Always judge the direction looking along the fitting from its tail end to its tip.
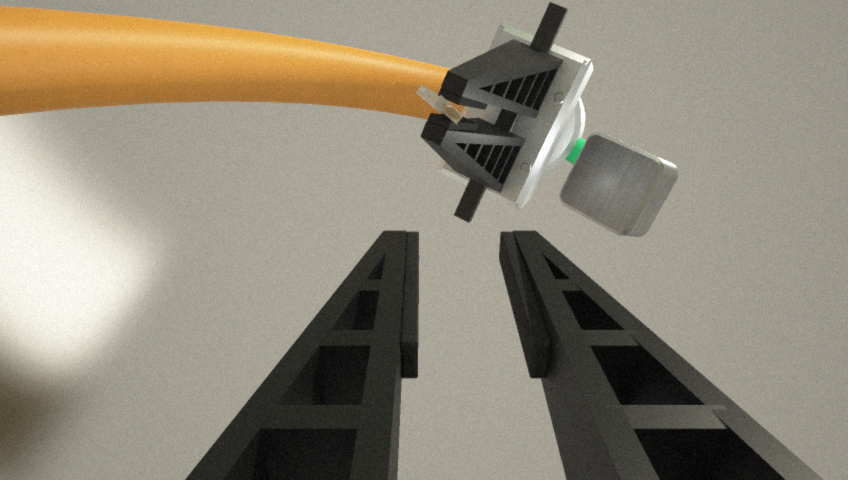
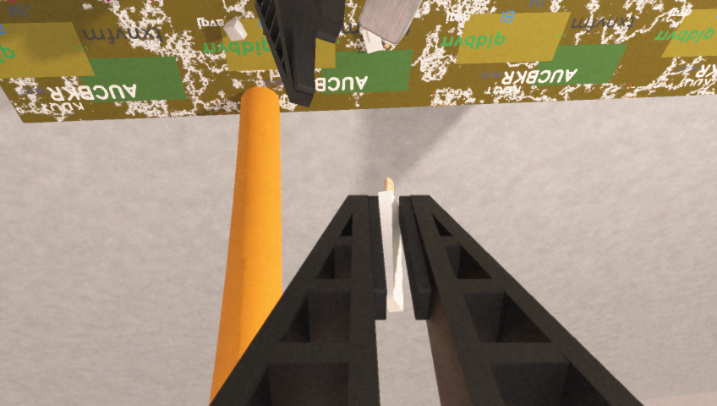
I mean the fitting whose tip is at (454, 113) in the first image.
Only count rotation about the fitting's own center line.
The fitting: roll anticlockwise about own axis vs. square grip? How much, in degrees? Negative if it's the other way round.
+18

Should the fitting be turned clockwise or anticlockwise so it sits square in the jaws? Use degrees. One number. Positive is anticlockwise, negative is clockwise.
-18
